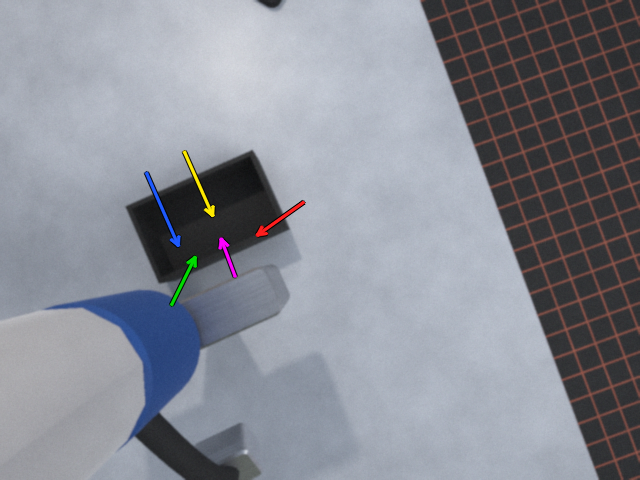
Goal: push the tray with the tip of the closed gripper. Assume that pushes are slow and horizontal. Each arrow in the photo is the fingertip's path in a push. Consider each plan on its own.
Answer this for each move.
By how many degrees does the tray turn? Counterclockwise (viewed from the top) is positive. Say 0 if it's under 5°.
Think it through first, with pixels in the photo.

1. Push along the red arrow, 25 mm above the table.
Center of mass: (213, 218)
Path: (303, 202) to (257, 234)
Looking along the push, its line passes 35 mm left of the center of mass.
Pushing on the left turns it clockwise.
Answer: -16

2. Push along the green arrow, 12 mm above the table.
Center of mass: (213, 218)
Path: (171, 304) to (195, 257)
The line of the push goes through the center of mass.
The fingertip meets that side 50° from head-on, so it slides along it, and the force ends up left of the center of mass.
That turns it clockwise.
Answer: -10
